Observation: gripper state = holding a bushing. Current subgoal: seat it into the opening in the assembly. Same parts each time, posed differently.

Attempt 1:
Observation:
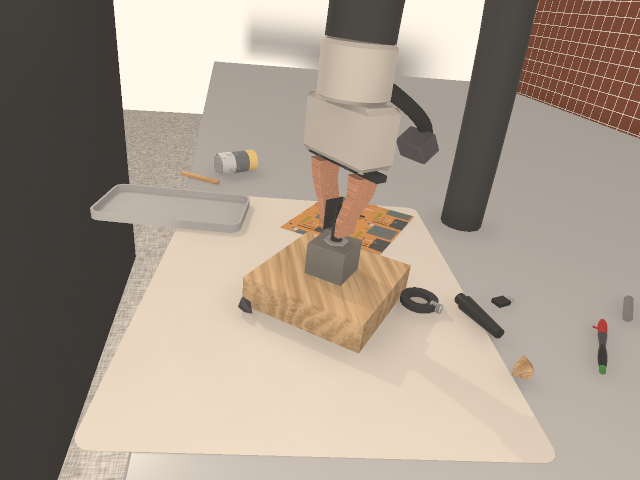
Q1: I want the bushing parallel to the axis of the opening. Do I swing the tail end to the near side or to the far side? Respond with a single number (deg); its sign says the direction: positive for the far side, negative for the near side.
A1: 0
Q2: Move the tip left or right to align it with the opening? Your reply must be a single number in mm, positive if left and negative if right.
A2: 0.1
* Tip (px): (336, 239)
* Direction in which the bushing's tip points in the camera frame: [-0.09, 0.89, 0.46]

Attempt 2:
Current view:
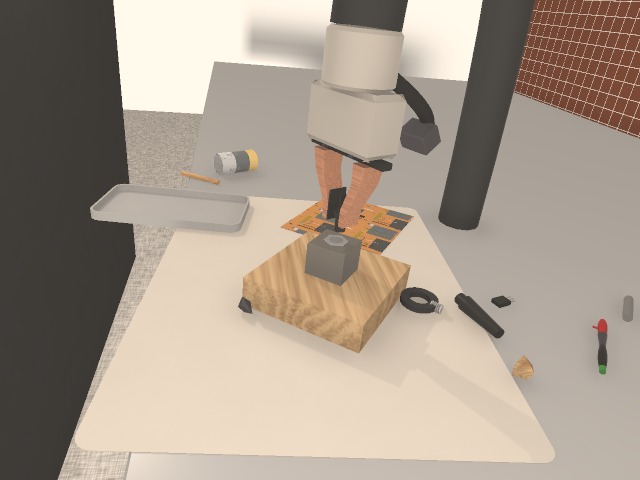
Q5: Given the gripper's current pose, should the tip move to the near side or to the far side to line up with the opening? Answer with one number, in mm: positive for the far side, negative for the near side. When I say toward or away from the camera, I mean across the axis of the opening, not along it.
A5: -1.9
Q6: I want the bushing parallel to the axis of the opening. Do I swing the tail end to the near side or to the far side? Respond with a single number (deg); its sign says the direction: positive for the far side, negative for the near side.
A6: 1
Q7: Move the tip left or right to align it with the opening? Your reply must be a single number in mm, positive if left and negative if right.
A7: 2.0
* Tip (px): (339, 230)
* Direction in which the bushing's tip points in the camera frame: [-0.08, 0.88, 0.47]

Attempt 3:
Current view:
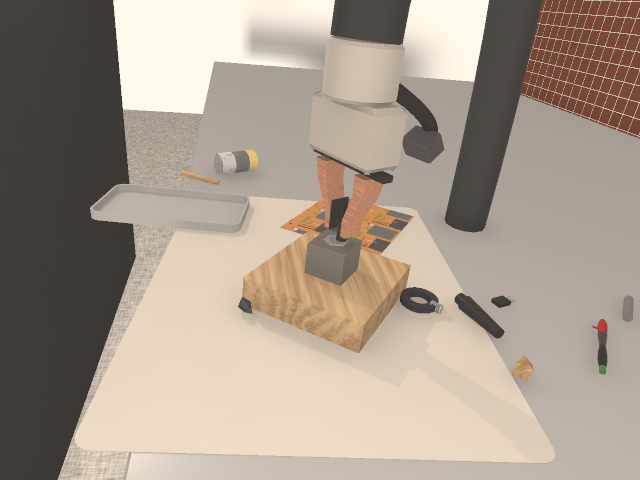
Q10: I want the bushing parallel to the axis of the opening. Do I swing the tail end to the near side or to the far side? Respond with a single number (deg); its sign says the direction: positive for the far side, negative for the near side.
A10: 1
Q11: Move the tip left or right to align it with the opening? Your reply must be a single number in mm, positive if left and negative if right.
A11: 4.8
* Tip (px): (341, 239)
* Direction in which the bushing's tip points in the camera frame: [-0.11, 0.87, 0.48]

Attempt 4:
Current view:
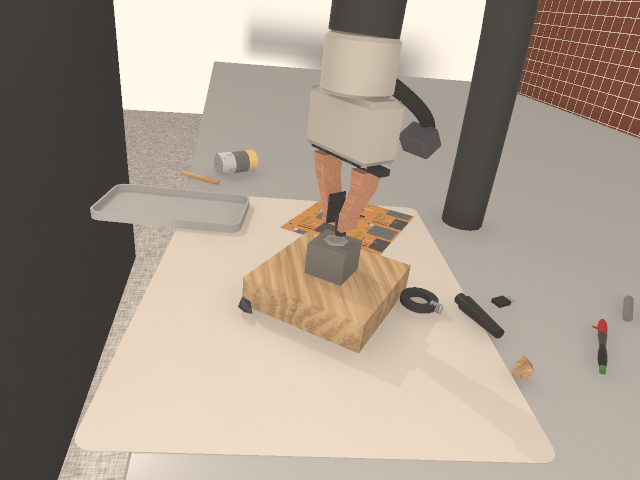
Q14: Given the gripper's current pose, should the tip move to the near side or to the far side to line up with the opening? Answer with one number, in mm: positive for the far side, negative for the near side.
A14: -3.1
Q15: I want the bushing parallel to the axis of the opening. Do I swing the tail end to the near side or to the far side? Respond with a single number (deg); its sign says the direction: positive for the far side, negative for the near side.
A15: -2
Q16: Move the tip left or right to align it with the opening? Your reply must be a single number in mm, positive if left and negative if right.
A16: 3.3
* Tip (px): (340, 234)
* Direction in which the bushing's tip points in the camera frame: [-0.01, 0.91, 0.42]

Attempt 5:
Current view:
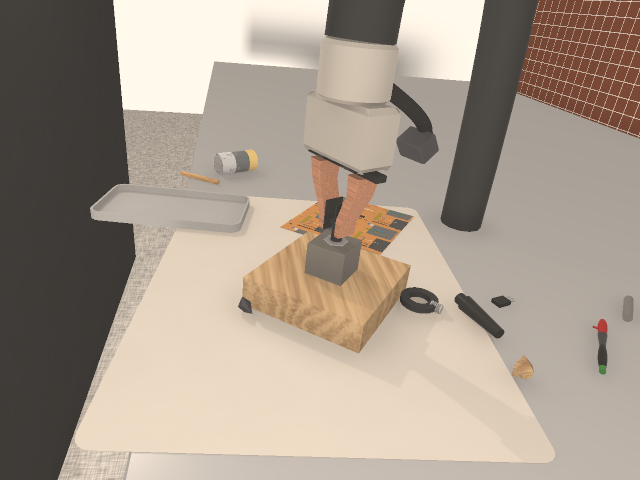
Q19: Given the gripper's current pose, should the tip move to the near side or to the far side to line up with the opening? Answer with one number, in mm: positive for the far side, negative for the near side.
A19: 0.0
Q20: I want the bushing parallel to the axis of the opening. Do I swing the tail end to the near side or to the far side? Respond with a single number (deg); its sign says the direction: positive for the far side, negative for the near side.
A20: 0
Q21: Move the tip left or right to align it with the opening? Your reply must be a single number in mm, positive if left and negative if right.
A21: 0.0
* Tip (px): (336, 239)
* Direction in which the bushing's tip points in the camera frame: [-0.09, 0.89, 0.45]
